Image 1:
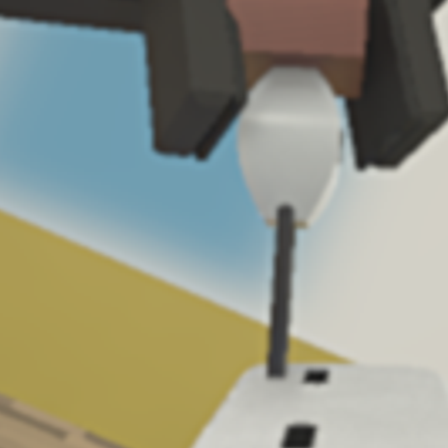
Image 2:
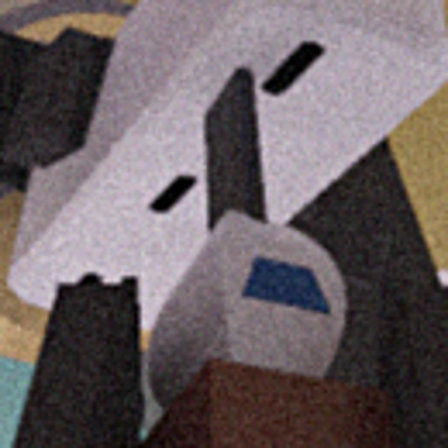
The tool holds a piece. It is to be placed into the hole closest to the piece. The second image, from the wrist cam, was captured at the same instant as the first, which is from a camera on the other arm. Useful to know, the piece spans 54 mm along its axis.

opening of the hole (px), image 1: (316, 376)
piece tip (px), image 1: (276, 378)
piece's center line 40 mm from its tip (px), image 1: (296, 75)
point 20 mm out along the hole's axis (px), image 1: (318, 226)
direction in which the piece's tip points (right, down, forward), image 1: [-0.06, 0.98, -0.20]
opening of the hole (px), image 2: (292, 69)
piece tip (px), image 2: (227, 94)
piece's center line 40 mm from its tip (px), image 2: (250, 434)
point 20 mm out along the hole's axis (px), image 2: (290, 227)
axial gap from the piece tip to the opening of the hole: 0.9 mm
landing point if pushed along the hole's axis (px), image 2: (228, 88)
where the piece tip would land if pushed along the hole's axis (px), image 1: (276, 385)

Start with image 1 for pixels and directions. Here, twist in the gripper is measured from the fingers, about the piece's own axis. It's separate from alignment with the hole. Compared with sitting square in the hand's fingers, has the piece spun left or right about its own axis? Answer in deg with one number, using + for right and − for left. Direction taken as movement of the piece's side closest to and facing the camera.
-26

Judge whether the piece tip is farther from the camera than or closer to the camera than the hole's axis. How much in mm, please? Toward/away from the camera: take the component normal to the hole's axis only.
closer, 6.9 mm

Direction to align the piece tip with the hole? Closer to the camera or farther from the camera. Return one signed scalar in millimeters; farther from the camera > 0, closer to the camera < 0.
6.9

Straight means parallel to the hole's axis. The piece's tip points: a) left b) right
a

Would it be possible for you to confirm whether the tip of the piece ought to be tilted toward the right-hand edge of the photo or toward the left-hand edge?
It ought to be tilted toward the right-hand edge.

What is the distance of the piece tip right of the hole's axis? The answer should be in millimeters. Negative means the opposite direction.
-5.2

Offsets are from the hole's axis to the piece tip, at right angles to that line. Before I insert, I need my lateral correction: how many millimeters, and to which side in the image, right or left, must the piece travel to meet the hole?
5.2 mm, right

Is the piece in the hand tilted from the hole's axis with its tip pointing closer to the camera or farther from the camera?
closer

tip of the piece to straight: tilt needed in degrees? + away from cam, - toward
+9°

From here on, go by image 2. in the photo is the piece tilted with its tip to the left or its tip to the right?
left
